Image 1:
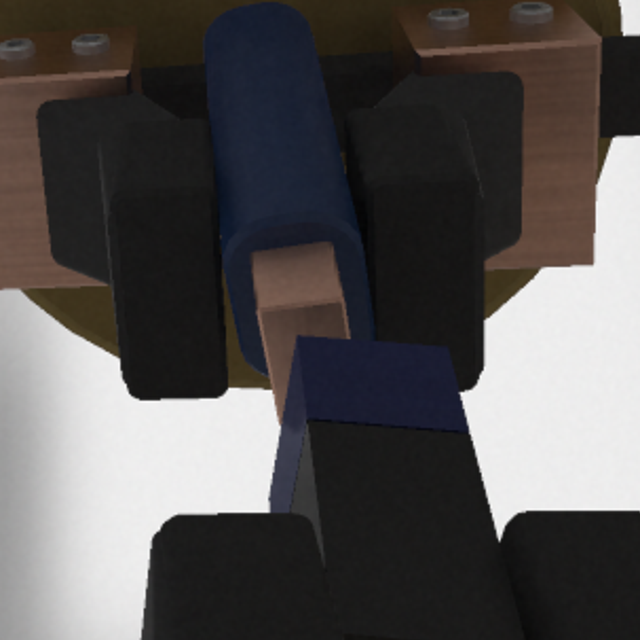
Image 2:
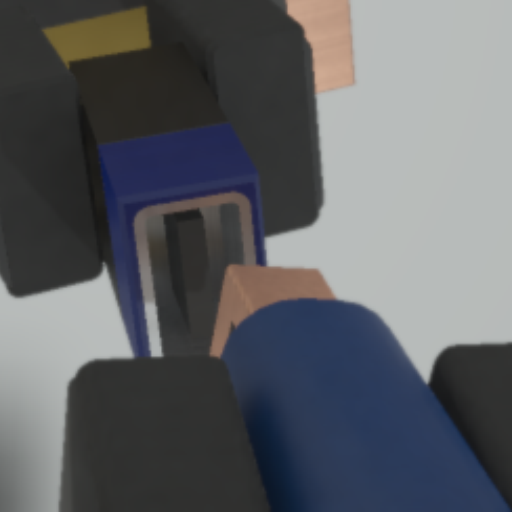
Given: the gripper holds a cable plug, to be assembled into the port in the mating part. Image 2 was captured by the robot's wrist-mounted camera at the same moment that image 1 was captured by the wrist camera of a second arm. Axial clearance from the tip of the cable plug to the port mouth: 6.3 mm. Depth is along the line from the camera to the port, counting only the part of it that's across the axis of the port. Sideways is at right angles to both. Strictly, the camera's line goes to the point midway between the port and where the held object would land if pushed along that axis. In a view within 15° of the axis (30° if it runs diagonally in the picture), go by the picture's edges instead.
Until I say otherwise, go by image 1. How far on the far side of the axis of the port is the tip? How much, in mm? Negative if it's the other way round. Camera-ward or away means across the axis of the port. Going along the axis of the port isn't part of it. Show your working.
Image 1: tip at (310, 367), port at (353, 422)
Image 2: tip at (257, 344), port at (200, 285)
Let g be the gap along the axis, d the offset away from image 1's camera, and s the offset to the right in image 1
s ≈ -2.4 mm
In image 1 it looks 4.3 mm out along the axis: 0.71 g - 0.7 d - 0.01 s = 4.3
In image 2 it looks 4.8 mm out along the axis: 0.59 g + 0.72 d - 0.38 s = 4.8
Solving: g = 6.3 mm, d = 0.3 mm
Answer: 0.3
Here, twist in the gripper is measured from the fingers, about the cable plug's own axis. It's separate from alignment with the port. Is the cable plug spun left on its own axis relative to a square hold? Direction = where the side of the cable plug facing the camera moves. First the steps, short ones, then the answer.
Across its tip, its midline runs from (268, 372) to (354, 361)
Square in the fingers, that would run from (268, 368) to (354, 365)
So it's rolled about 6° left
Answer: yes
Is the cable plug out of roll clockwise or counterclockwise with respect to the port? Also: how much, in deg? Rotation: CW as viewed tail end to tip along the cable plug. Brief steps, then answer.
Across its tip, its midline runs from (268, 372) to (354, 361)
Matched to the port, that would run from (268, 364) to (353, 369)
So it's rolled about 15° clockwise
Answer: 15 degrees clockwise
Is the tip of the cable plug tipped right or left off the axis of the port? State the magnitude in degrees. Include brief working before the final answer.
Tip at (310, 367)
30 mm back along its center line: (274, 146)
If it were straight, that would be at (281, 146)
The difference has a component of 6.6 px left
At about 10.77 px/mm, that's 6.6 / 10.77 = 0.6 mm
Its tail end leans asin(0.6 / 30) = 1° that way, so its tip points right
Answer: 1 degree right
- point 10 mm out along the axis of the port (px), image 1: (337, 327)
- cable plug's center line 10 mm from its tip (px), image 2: (307, 445)
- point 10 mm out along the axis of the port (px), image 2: (237, 373)
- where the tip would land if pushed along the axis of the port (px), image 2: (232, 290)
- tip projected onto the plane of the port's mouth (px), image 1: (319, 428)
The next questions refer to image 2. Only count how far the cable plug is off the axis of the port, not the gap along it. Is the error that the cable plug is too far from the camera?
Yes
